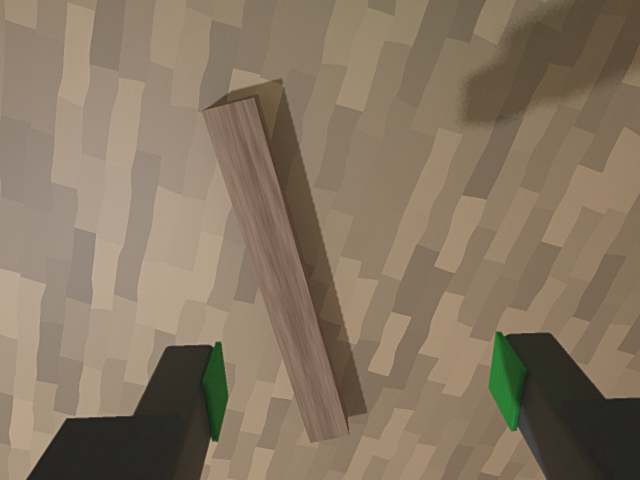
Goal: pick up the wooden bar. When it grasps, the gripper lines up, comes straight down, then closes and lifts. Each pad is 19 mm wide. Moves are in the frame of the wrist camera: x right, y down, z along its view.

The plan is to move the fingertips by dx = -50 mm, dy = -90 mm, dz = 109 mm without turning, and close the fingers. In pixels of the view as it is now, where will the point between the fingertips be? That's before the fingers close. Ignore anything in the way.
(242, 131)

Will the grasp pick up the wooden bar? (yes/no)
yes
